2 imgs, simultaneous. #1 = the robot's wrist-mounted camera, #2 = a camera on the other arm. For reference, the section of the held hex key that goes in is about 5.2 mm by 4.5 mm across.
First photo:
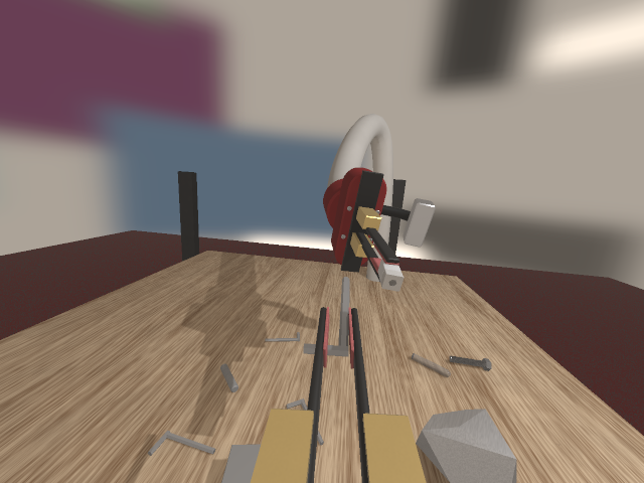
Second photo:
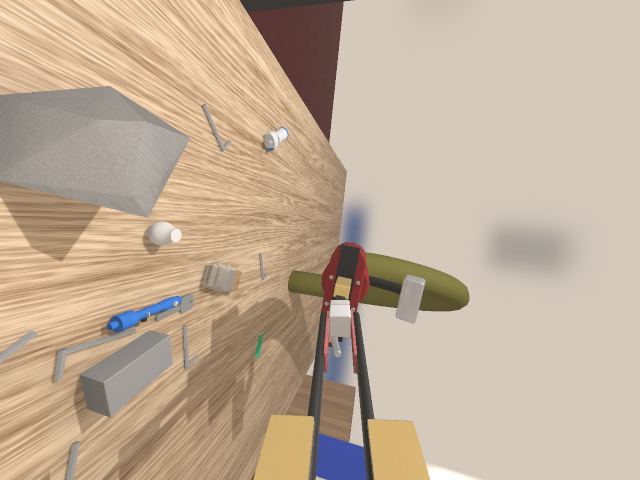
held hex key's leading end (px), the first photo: (345, 279)
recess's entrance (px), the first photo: (392, 282)
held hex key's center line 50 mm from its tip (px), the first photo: (343, 340)
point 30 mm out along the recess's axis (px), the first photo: (401, 310)
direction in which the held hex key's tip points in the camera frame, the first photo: [0.11, -0.50, 0.86]
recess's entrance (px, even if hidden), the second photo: (339, 309)
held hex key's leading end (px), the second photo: (337, 354)
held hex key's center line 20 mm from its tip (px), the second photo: (334, 339)
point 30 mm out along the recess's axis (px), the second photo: (339, 294)
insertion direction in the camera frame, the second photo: [-0.08, 0.11, -0.99]
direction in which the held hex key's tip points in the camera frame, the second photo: [0.07, 0.11, -0.99]
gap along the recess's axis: 4 mm
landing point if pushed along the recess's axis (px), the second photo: (337, 357)
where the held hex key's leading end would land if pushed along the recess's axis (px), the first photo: (345, 276)
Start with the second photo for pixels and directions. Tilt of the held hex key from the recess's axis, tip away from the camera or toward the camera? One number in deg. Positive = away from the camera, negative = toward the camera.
0
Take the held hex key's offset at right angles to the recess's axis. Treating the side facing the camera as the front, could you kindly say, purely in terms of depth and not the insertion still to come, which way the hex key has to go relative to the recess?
Toward the front
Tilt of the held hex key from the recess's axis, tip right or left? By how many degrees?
right, 8°
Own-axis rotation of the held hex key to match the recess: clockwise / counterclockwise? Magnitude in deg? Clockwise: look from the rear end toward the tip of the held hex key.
Unclear from this view: somewhere between 18° clockwise and 12° counterclockwise. I'd look again from closer, or from another side.
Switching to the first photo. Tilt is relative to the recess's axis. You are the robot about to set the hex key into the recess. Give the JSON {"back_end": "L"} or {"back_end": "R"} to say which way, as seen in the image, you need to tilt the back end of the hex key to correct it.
{"back_end": "R"}
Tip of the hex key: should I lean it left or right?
Left.
